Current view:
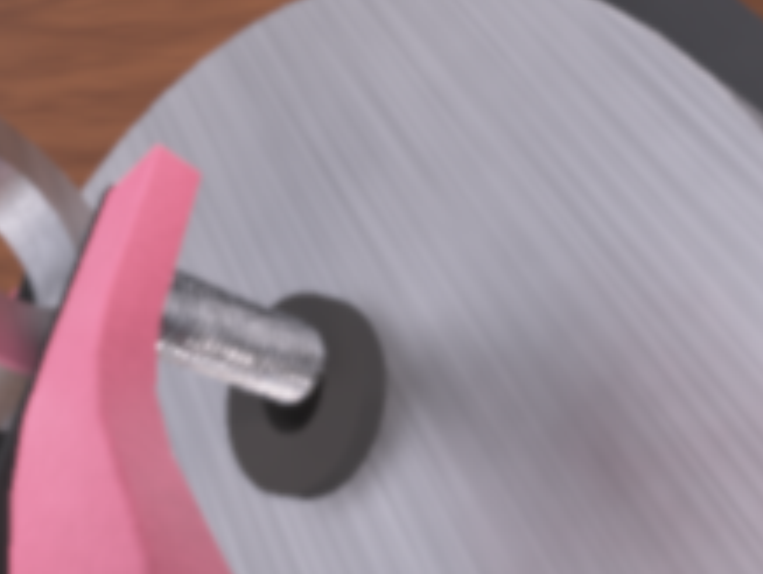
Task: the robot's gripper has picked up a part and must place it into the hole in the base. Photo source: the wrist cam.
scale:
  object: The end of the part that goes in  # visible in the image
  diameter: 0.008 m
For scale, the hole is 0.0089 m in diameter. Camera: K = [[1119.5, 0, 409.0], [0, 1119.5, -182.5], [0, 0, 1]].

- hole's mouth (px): [292, 389]
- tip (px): [294, 362]
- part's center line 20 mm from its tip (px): [175, 316]
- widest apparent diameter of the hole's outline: 90 px
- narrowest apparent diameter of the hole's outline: 58 px
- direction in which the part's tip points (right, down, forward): [0.50, 0.55, 0.67]
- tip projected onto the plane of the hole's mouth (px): [318, 368]

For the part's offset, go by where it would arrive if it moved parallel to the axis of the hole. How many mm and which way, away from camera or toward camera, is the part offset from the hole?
3 mm toward the camera.

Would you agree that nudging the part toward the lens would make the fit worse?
Yes

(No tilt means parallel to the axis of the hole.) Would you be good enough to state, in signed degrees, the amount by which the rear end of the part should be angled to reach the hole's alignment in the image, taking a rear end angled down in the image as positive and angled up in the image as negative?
+4°

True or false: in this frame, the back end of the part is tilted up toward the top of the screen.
True

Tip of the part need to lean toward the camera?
Yes

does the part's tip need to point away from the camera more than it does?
no

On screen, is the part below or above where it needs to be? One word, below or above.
above

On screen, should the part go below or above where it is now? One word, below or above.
below
